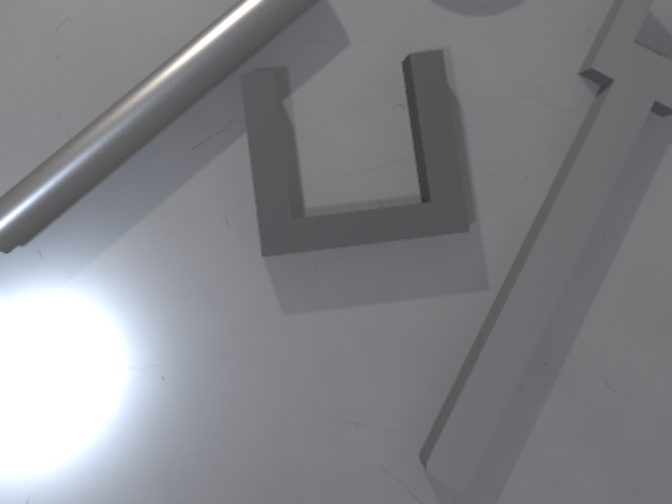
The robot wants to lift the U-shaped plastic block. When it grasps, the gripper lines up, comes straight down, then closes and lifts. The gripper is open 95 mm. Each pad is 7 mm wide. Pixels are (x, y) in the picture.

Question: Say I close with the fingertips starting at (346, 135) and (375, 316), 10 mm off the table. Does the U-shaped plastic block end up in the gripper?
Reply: Yes
